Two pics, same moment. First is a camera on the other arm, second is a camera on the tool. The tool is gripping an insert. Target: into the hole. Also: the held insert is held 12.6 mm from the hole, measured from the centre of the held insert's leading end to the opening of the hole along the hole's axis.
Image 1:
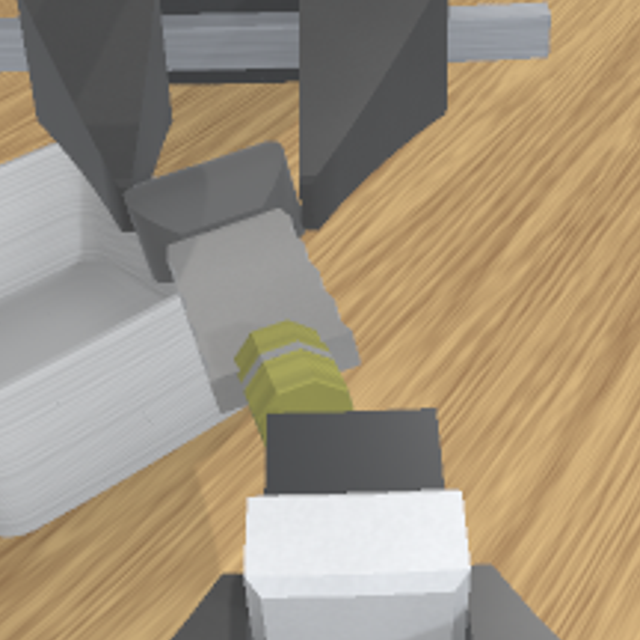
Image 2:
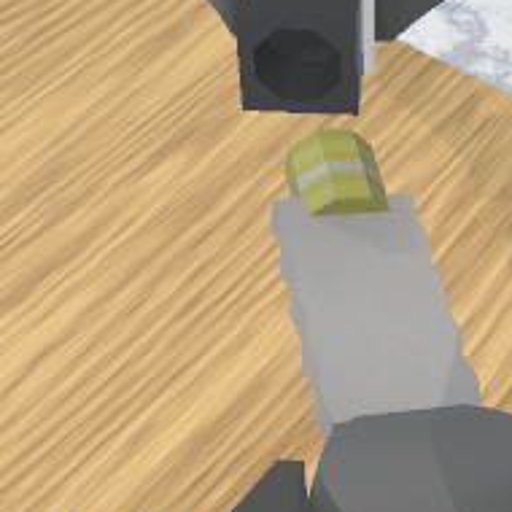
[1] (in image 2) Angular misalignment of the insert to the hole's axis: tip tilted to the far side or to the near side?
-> near side
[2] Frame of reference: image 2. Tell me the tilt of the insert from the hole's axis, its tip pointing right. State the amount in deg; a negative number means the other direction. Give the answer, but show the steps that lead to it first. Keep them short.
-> Tip at (327, 155)
50 mm back along its center line: (415, 462)
If it were straight, that would be at (288, 438)
The difference has a component of 133.1 px right
At about 8.98 px/mm, that's 133.1 / 8.98 = 14.8 mm
Its tail end leans asin(14.8 / 50) = 17° that way, so its tip points left
So: -17
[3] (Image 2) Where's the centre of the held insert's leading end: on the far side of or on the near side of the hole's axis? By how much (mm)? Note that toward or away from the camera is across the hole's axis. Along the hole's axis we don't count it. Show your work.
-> Image 2: tip at (327, 155), hole at (297, 65)
Image 1: tip at (307, 421), hole at (353, 463)
Let g be the gap along the axis, d the offset away from image 2's camera, and s the offset to the right in image 2
s ≈ 6.4 mm
In image 2 it looks 11.9 mm out along the axis: 0.59 g + 0.81 d - 0.03 s = 11.9
In image 1 it looks 5.4 mm out along the axis: 0.77 g - 0.63 d - 0.11 s = 5.4
Solving: g = 12.6 mm, d = 5.7 mm
So: 5.7 mm to the far side
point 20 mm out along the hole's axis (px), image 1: (349, 340)
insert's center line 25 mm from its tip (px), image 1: (259, 312)
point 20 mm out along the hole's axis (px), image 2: (280, 150)
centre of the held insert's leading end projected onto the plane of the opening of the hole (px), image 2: (334, 103)
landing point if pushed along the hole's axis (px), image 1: (307, 501)
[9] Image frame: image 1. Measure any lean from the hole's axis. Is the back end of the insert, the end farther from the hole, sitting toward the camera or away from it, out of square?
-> Away from it
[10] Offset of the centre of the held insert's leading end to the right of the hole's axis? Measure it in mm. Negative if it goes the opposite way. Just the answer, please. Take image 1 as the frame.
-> -5.2
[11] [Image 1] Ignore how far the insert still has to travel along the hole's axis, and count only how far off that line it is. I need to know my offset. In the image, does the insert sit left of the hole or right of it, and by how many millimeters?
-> Left of it, 5.2 mm
